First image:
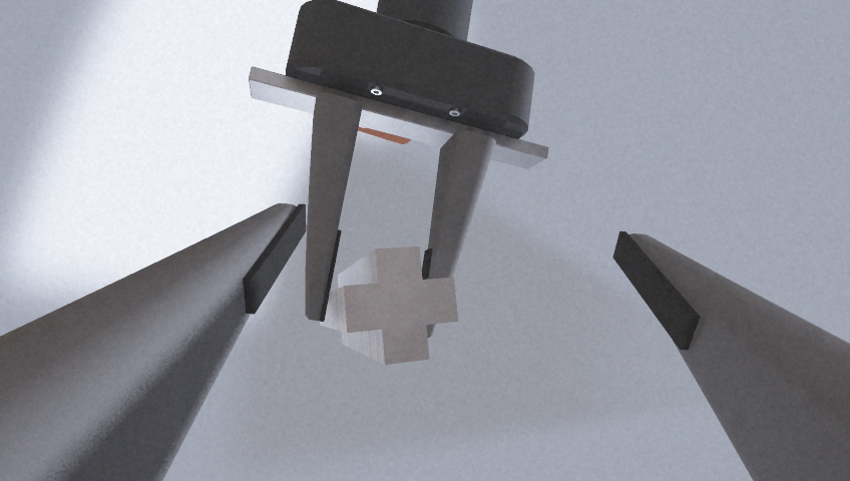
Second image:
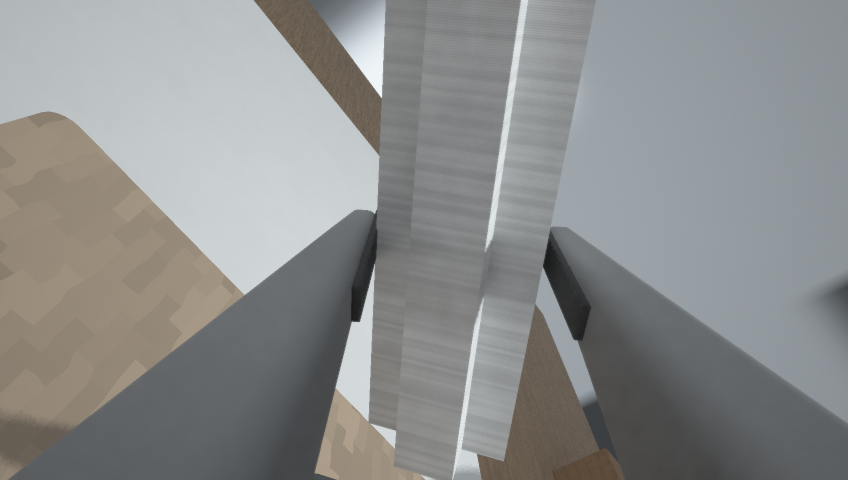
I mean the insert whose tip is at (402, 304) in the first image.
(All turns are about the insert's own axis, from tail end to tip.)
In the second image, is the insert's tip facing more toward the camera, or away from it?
away
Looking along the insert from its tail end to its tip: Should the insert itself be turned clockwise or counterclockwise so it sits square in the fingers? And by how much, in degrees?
counterclockwise, 15°
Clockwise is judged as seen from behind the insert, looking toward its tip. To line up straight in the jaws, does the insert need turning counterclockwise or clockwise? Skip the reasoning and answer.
counterclockwise
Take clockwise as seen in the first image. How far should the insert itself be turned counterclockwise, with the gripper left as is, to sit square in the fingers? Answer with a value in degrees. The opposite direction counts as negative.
-15
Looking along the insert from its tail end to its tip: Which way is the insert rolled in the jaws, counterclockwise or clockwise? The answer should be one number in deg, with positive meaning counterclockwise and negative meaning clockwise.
-15
